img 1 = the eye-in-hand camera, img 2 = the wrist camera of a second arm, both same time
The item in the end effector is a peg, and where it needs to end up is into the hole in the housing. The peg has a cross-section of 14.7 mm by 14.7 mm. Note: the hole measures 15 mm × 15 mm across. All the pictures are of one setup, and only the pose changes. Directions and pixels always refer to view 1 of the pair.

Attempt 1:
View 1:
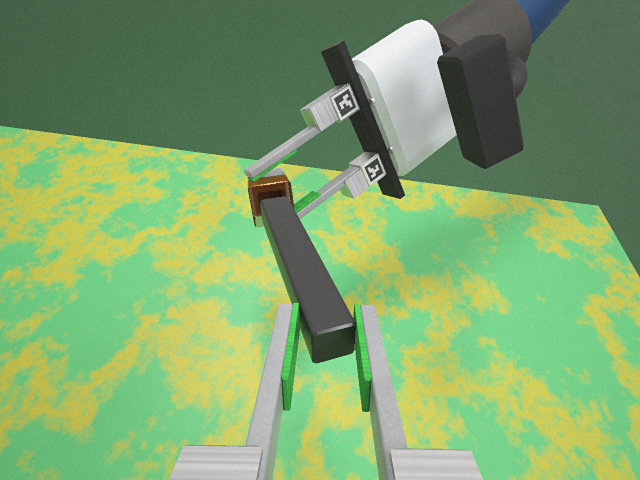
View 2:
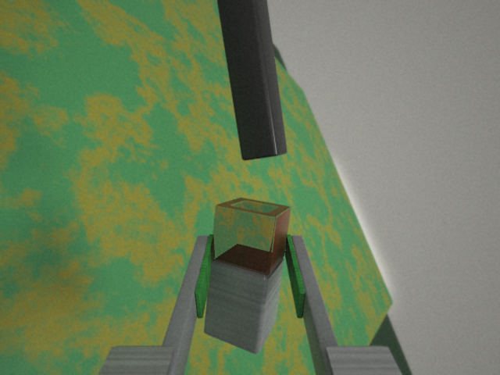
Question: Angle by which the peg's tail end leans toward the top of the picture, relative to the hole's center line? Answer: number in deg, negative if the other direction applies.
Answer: -13
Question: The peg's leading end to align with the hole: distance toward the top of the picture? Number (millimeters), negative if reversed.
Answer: -2
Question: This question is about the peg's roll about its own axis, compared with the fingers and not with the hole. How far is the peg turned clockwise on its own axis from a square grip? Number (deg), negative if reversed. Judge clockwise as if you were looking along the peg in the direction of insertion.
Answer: 0

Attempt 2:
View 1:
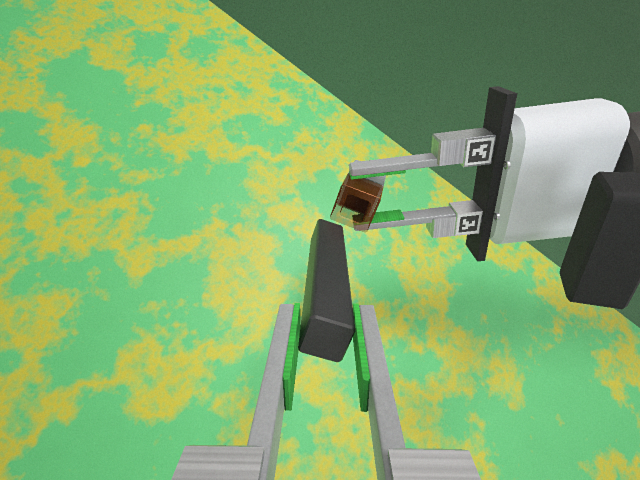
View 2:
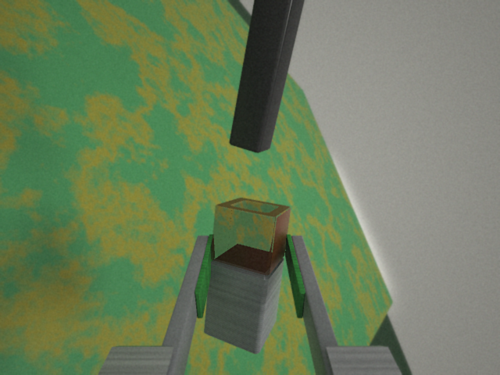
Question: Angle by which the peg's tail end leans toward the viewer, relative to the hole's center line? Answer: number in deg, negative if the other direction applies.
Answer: 10
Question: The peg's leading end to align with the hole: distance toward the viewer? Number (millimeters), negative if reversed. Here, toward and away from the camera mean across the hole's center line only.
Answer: 9
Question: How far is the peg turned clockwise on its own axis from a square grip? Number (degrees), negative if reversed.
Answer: 19

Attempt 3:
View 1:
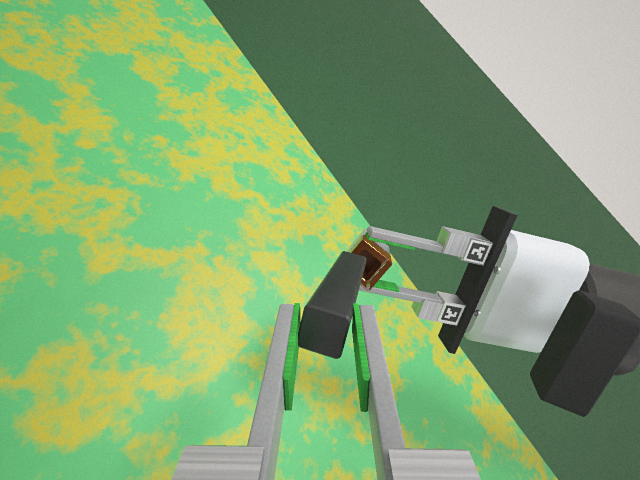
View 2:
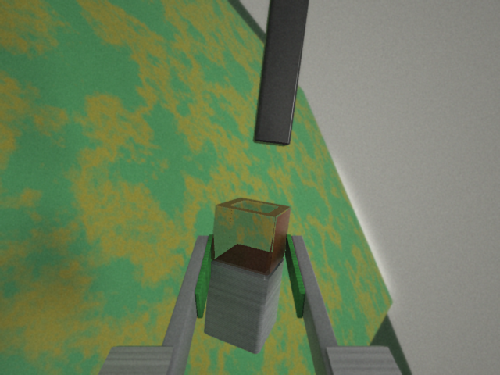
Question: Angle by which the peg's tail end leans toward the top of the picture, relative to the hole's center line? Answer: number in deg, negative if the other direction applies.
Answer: 1
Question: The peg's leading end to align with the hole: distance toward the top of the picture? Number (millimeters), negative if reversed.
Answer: -6
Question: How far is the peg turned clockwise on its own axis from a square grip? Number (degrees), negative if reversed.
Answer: 14

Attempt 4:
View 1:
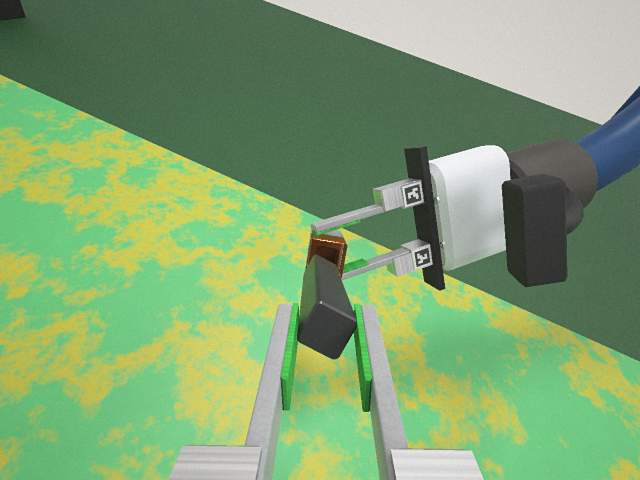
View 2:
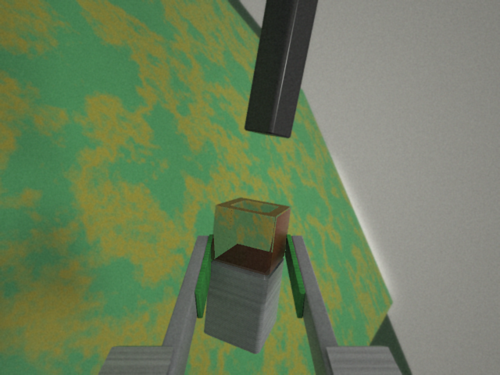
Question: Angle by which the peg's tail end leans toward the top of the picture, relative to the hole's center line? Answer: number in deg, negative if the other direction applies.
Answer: 4
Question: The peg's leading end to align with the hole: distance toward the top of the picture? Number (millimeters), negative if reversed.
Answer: -1
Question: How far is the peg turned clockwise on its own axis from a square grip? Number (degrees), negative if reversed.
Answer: 28

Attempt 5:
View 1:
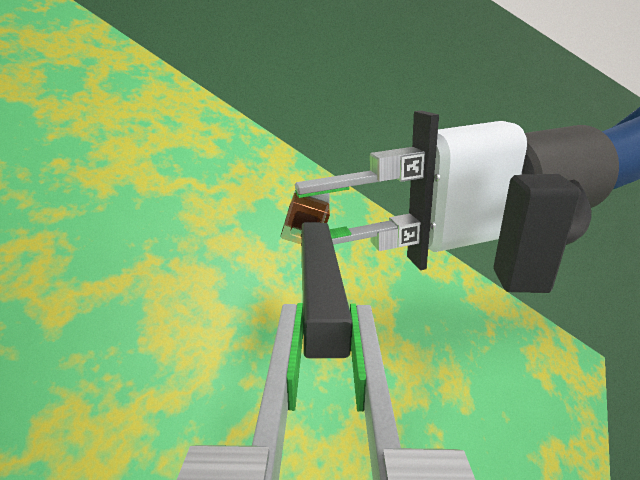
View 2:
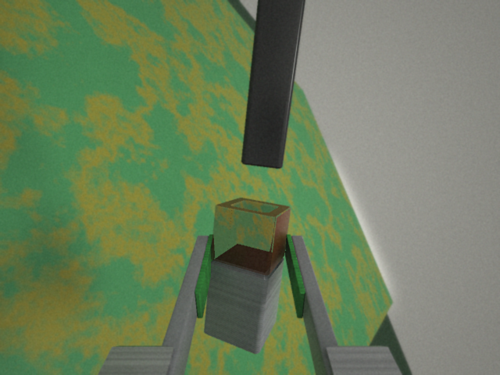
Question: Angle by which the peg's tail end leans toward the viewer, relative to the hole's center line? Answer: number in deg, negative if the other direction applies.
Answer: 1
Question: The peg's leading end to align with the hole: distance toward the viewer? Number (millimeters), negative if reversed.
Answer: -2
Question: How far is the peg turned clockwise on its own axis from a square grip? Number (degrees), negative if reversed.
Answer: 2

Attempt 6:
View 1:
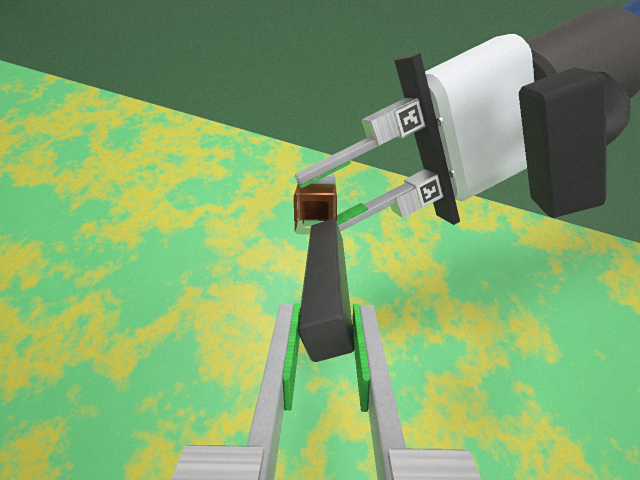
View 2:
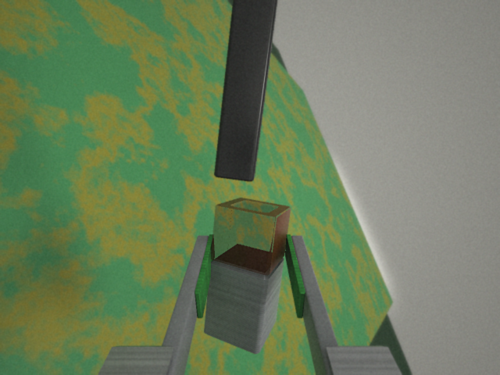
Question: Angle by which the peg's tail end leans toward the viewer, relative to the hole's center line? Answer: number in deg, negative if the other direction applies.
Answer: 1
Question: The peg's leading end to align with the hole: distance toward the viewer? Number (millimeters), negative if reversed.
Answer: 7
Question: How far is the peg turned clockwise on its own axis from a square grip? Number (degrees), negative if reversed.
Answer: -19
